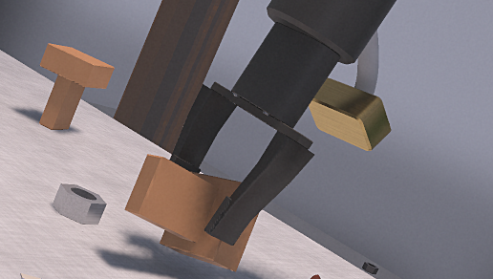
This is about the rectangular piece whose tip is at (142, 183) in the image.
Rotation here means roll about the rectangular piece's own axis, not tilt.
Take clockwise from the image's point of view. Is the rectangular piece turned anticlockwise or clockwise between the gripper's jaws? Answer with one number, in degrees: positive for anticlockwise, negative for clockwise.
+18
